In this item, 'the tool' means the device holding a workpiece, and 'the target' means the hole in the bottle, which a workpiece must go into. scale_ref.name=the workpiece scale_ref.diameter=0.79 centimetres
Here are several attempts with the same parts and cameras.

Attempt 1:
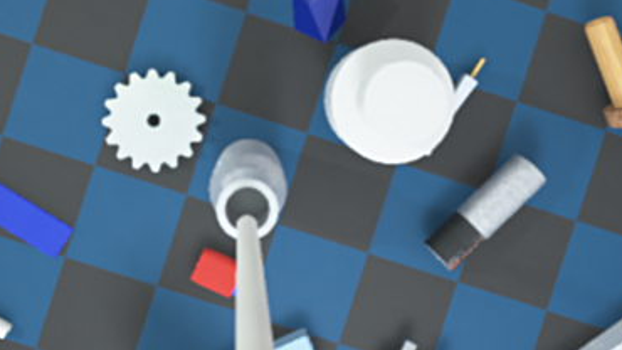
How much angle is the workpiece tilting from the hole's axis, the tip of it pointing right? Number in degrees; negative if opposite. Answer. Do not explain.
-1

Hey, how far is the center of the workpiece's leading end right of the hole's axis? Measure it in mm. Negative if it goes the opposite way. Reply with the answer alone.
0

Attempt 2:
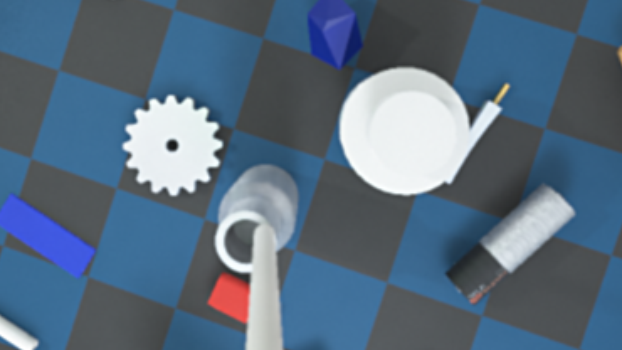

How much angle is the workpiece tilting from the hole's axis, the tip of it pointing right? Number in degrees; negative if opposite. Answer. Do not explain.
-5

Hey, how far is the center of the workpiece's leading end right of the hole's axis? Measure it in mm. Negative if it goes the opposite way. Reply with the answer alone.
+7

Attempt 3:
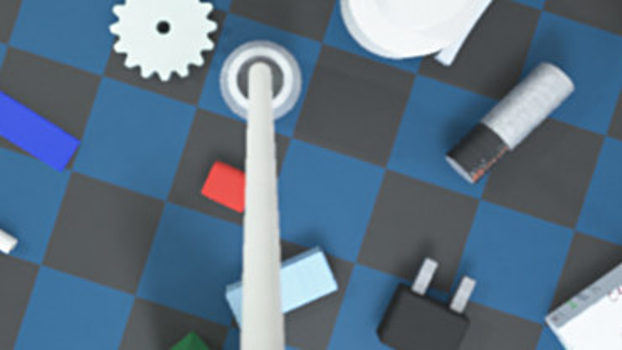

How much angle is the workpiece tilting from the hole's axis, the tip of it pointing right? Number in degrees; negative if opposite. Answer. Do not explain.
-1

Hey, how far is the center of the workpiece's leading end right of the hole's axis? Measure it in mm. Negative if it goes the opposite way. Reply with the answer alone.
0

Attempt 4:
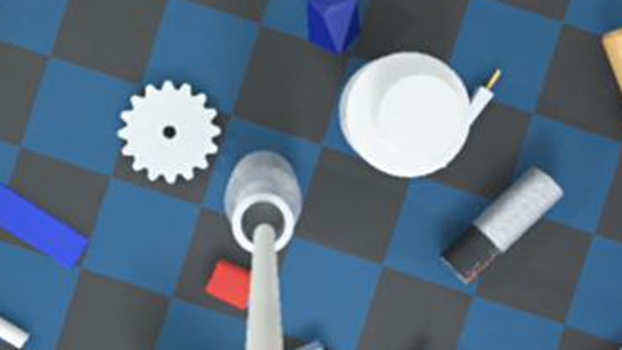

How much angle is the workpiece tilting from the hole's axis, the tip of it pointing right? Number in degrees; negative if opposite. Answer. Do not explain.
0

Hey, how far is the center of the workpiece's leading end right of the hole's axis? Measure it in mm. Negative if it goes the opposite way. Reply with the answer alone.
+1

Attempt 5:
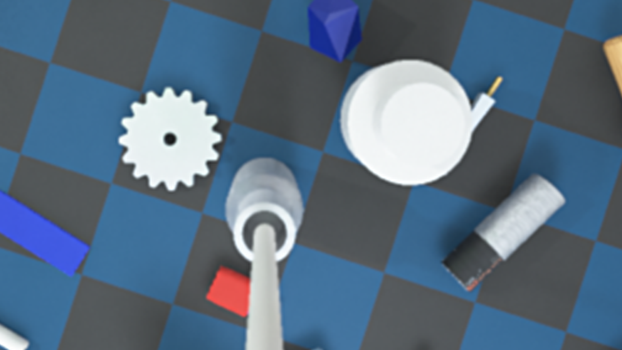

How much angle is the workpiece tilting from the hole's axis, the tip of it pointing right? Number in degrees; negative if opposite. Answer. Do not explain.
0

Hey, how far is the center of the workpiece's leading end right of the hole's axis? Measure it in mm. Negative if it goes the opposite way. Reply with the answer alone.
0

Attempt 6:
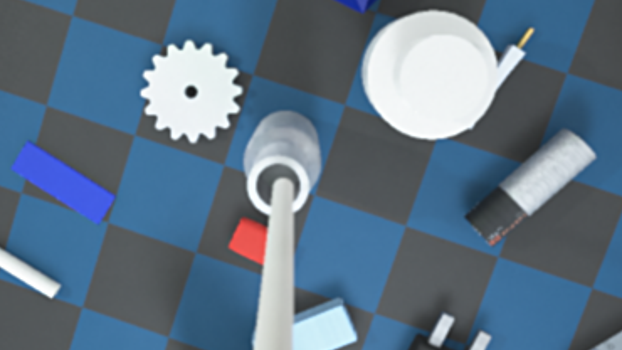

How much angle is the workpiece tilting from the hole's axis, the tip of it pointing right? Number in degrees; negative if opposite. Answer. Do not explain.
-1

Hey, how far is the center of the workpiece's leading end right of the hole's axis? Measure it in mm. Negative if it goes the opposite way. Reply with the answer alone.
+2

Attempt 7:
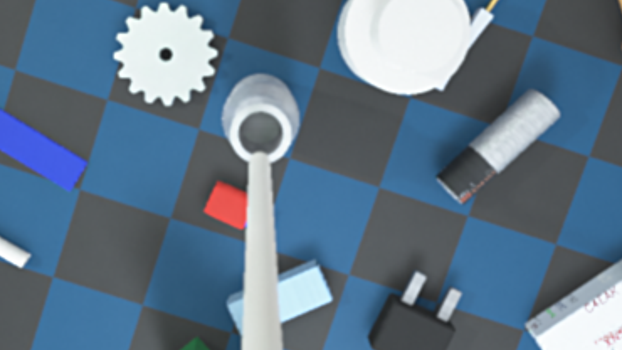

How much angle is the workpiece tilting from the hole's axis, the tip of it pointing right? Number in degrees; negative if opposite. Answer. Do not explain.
0

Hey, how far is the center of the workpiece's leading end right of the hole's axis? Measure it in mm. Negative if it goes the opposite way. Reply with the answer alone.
0

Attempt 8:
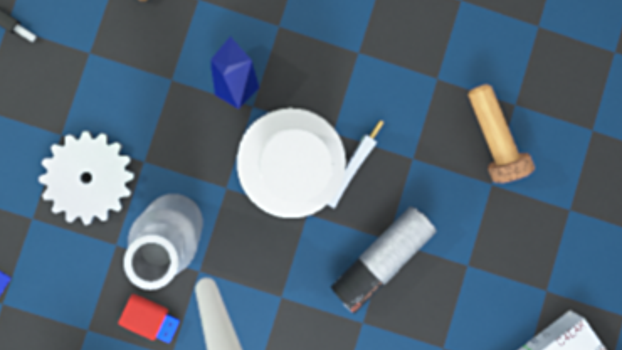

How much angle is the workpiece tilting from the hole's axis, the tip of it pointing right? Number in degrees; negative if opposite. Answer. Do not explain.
-6

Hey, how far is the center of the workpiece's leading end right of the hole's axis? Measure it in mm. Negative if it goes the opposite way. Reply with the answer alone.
+26
